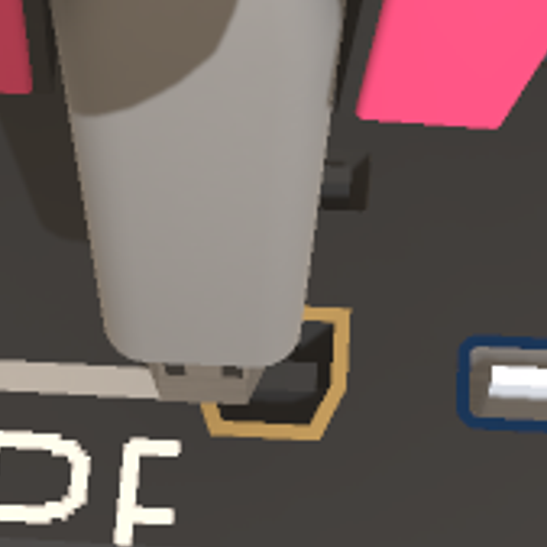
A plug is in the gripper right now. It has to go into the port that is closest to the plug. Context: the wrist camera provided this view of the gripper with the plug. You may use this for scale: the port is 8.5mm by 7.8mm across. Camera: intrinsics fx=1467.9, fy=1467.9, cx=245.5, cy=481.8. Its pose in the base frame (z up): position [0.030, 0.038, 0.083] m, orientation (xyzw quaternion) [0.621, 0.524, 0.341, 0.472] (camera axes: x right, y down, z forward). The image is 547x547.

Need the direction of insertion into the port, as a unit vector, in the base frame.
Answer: [0.98, -0.19, 0.00]
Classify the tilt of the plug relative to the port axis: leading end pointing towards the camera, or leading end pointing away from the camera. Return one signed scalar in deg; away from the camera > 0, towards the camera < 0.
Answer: 1
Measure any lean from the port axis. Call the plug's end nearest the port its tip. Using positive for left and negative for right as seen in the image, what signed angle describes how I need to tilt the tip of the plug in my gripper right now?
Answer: -3°
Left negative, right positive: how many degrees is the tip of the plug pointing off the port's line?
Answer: -3°
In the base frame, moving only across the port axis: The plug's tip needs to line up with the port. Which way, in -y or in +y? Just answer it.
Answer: +y
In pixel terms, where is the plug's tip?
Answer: [206, 352]
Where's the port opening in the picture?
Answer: [269, 370]
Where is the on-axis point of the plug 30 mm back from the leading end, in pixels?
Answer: [204, 95]
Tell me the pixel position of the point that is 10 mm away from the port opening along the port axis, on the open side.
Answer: [267, 306]
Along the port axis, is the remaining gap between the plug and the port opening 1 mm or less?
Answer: No
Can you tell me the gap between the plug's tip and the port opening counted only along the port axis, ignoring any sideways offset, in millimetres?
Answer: 3.6 mm
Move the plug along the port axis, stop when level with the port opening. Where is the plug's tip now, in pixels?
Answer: [209, 374]
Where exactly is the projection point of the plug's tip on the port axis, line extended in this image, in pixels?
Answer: [268, 348]
